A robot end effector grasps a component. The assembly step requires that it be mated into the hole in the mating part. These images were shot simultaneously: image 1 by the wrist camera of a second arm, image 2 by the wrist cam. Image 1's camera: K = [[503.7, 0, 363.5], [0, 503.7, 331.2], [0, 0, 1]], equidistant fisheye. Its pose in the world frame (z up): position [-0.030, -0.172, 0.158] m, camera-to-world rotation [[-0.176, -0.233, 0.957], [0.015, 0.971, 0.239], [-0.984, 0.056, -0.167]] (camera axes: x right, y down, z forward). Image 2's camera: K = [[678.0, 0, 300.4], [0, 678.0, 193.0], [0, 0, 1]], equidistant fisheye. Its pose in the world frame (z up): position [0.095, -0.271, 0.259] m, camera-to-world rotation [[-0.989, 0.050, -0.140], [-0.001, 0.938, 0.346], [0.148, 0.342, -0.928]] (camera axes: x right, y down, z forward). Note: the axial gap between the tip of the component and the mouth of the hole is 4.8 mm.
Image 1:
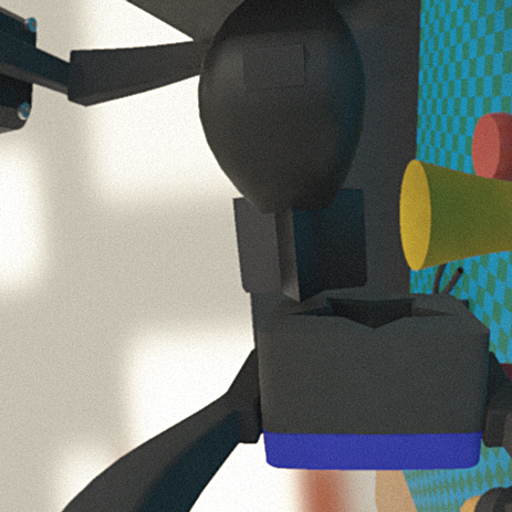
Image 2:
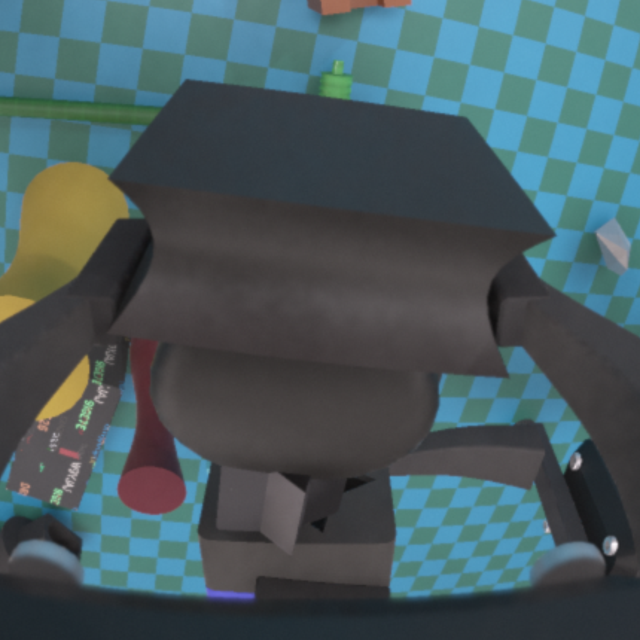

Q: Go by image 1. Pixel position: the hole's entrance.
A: [372, 309]

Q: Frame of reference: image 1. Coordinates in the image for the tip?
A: [306, 284]

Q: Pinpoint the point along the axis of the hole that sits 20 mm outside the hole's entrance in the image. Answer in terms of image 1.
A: [372, 218]

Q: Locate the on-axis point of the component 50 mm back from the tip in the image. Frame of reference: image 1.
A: [291, 64]

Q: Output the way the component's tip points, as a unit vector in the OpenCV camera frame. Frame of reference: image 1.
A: [0.04, 0.93, 0.36]

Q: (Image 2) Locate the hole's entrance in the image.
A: [298, 479]

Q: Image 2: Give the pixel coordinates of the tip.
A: [272, 508]

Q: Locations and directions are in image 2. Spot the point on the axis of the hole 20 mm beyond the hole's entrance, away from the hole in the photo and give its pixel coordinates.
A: [298, 417]

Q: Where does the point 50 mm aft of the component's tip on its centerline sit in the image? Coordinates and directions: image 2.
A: [302, 330]

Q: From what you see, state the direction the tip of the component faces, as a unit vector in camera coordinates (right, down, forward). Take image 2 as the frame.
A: [-0.13, 0.92, 0.37]

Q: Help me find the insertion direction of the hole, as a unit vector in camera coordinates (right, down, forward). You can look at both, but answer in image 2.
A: [0.00, 0.94, 0.33]

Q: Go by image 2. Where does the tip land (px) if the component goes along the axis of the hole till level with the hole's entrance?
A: [273, 522]

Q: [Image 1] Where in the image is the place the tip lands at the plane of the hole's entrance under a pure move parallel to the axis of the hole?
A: [306, 304]

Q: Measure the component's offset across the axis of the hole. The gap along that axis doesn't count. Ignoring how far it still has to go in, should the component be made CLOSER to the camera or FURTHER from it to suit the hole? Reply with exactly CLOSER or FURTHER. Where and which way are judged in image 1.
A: CLOSER

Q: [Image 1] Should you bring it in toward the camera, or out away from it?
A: In toward the camera

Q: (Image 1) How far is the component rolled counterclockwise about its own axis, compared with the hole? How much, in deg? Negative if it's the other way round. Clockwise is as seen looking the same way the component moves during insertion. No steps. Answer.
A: 0.8

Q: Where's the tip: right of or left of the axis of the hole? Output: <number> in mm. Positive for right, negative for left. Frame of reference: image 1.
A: -14.9

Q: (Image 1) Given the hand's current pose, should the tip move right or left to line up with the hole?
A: right

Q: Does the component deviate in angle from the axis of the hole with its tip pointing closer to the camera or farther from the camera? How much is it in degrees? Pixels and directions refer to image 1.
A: farther, 7.6°

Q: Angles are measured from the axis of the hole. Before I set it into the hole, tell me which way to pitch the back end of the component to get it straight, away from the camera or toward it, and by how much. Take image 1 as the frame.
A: Away from the camera by 7.6°

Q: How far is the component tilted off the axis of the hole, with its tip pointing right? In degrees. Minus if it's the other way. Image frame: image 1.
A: 3.2

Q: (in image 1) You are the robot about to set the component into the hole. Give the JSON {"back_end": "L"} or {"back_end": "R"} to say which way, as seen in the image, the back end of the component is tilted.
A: {"back_end": "L"}

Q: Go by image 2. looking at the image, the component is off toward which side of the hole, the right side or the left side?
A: the left side

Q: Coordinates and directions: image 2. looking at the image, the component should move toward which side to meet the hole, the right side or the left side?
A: the right side
